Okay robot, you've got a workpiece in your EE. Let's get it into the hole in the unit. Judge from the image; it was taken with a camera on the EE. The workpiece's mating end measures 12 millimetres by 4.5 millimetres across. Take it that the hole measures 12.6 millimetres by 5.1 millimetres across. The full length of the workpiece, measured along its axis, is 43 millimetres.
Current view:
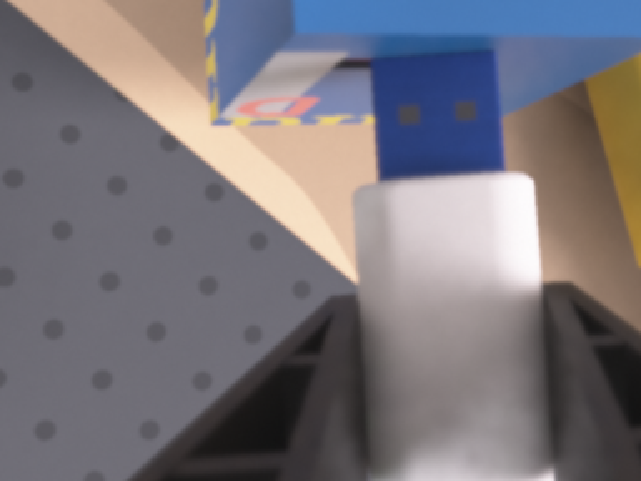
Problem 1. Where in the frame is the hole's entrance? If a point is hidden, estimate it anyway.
(398, 63)
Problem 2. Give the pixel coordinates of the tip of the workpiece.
(433, 58)
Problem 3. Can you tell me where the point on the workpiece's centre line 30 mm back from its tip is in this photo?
(456, 373)
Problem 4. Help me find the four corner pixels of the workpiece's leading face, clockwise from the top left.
(369, 57), (496, 49), (494, 58), (372, 66)
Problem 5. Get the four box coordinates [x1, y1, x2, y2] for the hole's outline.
[329, 57, 467, 69]
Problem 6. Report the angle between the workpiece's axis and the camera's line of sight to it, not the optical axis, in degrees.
78°
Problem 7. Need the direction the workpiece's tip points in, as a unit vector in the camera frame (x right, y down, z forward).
[-0.08, -0.99, 0.12]
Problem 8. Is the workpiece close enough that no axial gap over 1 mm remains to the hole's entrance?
yes
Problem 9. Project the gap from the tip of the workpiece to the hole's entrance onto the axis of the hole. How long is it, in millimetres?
0 mm
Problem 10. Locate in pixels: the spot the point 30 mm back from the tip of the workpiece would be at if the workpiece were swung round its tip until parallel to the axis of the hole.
(457, 373)
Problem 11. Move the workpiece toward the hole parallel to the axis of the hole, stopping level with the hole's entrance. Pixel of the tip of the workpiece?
(433, 56)
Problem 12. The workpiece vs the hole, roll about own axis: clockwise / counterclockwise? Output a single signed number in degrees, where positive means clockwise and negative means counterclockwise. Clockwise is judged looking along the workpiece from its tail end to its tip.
-19
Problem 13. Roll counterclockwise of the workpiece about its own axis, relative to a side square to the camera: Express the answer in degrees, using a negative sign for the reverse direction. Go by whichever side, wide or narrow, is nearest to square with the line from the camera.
0
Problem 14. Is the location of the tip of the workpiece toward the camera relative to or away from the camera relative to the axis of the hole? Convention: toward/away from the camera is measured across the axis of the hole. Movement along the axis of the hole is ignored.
toward
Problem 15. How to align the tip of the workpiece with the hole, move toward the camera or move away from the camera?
away
